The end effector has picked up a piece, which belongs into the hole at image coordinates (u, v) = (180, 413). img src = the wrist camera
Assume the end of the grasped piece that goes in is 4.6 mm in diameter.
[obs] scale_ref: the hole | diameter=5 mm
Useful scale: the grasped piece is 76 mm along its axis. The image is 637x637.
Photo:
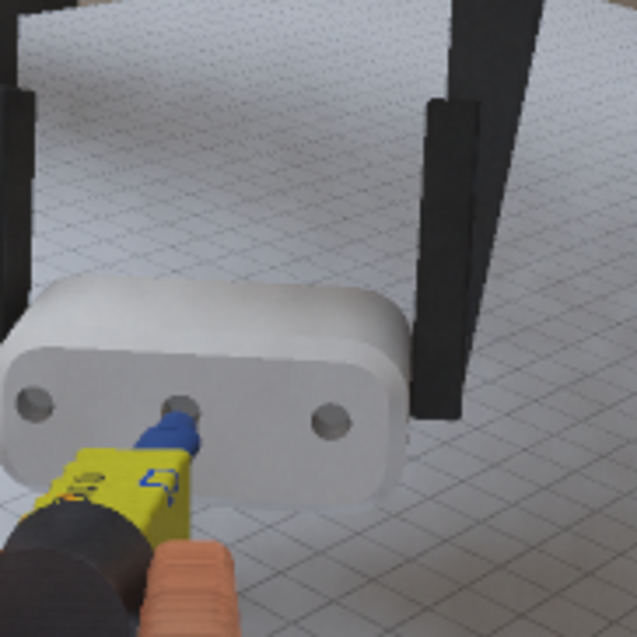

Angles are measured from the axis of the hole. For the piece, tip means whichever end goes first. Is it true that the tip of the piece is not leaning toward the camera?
Yes
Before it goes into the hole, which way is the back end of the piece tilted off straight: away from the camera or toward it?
The back end is tilted 9° toward the camera.
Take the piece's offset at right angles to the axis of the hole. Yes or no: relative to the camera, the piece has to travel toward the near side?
No
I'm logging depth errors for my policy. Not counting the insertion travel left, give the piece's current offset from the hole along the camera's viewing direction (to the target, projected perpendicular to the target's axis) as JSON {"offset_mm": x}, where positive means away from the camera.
{"offset_mm": -9.0}
